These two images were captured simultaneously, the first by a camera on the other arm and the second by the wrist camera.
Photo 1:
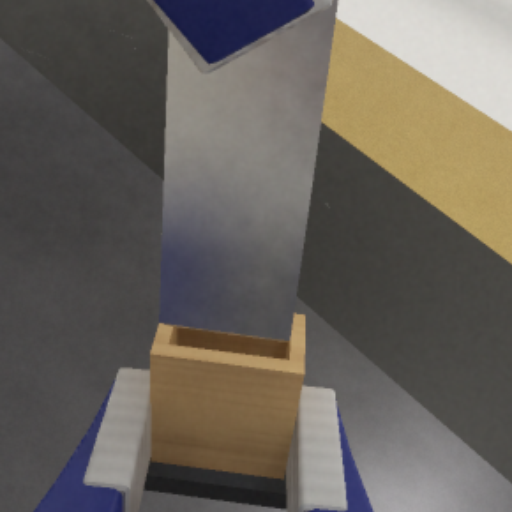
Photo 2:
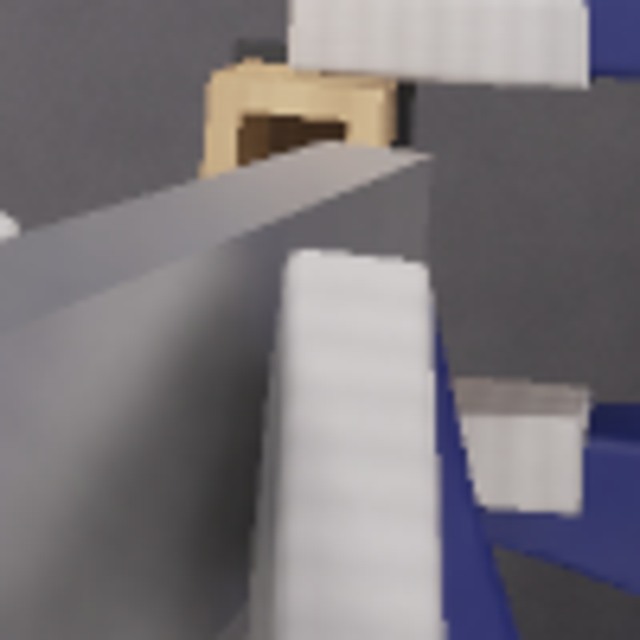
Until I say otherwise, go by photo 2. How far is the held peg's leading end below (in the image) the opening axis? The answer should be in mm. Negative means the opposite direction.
1
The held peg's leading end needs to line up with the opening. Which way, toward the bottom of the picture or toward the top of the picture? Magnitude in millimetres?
Up, 1 mm
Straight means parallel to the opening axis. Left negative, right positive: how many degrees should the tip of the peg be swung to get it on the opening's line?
-9°
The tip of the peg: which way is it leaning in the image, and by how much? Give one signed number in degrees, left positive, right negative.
-9°
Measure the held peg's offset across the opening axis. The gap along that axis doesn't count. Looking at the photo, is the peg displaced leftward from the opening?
No
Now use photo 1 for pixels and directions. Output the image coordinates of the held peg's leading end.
[227, 323]
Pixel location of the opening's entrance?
[231, 333]
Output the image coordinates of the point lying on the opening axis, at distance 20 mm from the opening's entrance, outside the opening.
[241, 233]
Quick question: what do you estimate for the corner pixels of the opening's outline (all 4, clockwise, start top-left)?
[178, 308], [291, 323], [289, 360], [168, 344]
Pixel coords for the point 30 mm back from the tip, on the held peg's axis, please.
[244, 123]
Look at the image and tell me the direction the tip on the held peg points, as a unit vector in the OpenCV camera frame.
[-0.09, 0.91, 0.41]
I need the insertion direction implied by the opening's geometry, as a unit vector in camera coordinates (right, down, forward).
[-0.08, 0.83, 0.55]
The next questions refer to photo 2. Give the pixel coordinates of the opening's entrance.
[284, 250]
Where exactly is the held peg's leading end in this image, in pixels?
[371, 283]
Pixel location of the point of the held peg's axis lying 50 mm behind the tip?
[156, 419]
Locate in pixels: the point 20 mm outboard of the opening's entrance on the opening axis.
[257, 287]
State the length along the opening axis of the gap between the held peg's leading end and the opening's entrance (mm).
9 mm
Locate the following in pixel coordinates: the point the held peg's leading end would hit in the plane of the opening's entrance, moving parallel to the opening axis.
[377, 267]
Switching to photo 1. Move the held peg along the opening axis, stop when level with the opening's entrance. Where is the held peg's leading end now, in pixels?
[223, 365]
